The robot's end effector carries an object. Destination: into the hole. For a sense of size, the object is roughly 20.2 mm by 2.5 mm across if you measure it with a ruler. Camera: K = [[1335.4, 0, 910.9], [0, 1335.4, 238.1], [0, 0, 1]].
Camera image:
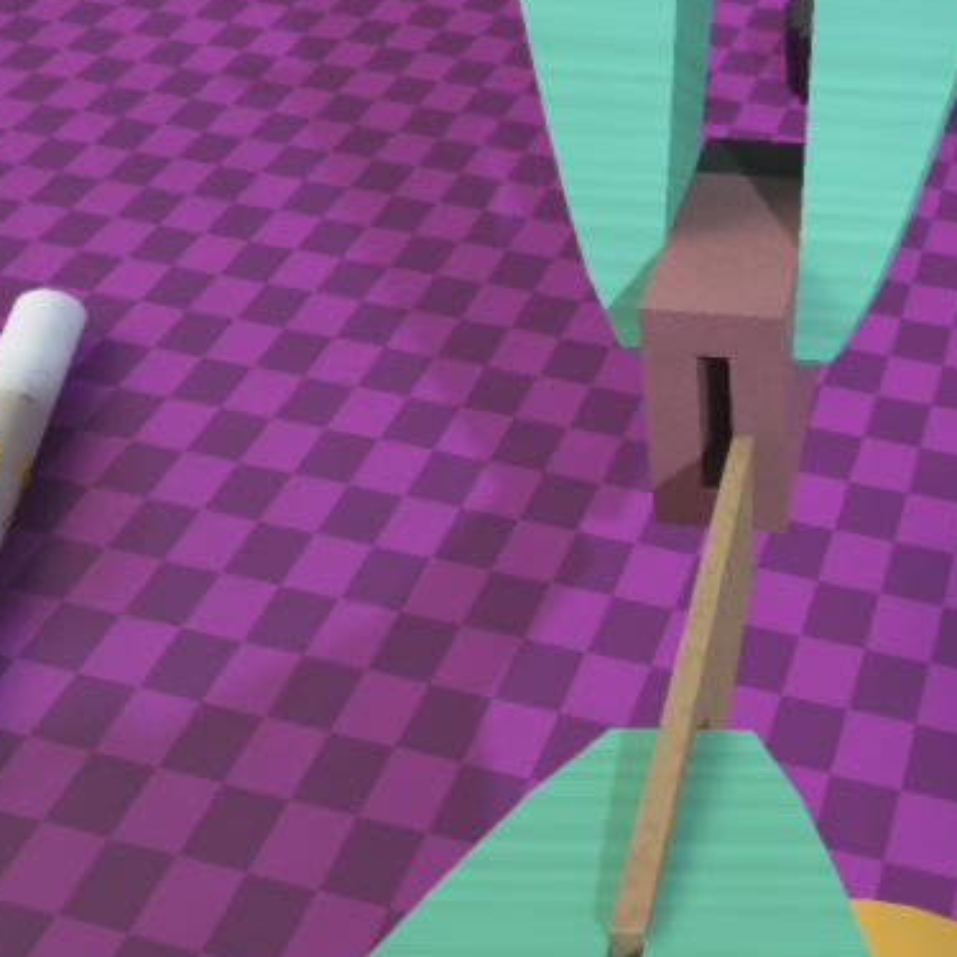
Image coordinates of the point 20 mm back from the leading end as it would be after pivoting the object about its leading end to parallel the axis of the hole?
(713, 630)
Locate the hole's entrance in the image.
(715, 426)
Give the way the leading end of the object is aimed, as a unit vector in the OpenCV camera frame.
[-0.02, -0.28, 0.96]
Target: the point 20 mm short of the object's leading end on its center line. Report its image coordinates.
(725, 592)
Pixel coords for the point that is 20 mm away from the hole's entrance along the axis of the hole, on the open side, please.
(682, 541)
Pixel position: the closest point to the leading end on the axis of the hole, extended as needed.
(711, 442)
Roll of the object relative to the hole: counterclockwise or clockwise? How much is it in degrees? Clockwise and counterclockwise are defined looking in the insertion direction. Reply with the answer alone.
1° counterclockwise
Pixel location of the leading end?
(742, 509)
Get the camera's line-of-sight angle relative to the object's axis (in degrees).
28
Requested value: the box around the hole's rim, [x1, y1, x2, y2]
[695, 357, 734, 492]
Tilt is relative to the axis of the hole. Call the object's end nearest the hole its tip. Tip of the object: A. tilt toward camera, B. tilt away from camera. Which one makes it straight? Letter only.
A
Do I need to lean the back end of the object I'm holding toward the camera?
No.
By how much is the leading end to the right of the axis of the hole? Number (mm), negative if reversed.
6
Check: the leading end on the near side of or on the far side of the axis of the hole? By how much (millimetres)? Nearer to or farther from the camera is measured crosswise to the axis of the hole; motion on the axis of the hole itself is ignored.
10 mm to the far side
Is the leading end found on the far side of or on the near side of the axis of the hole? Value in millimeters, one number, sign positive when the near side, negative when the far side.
-10
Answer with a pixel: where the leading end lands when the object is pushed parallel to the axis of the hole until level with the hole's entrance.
(746, 493)
